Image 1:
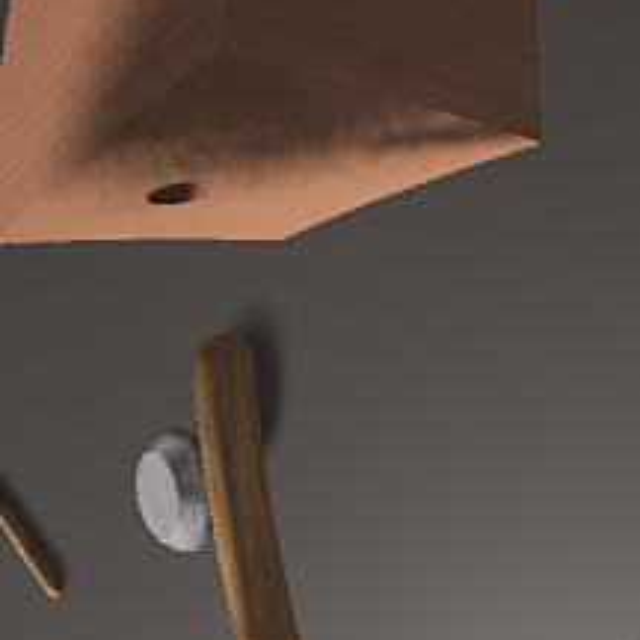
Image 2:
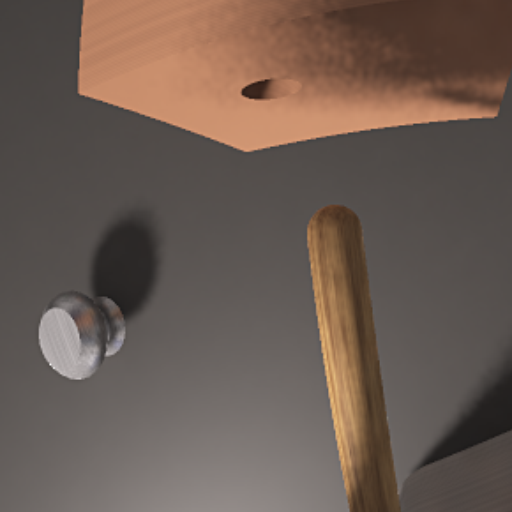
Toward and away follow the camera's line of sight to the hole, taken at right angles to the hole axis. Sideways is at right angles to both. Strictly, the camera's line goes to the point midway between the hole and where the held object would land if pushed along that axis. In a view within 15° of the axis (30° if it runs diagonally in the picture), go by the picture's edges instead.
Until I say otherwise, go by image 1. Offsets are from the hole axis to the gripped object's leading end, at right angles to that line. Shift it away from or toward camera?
Away

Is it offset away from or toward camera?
Toward

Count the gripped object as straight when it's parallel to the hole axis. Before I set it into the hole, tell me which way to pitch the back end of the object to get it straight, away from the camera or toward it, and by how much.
Away from the camera by 4°

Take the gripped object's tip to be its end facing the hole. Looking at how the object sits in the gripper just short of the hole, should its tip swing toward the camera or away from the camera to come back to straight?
Its tip should swing 4° toward the camera.

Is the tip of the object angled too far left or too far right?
Too far right

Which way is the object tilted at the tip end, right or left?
Right

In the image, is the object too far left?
No
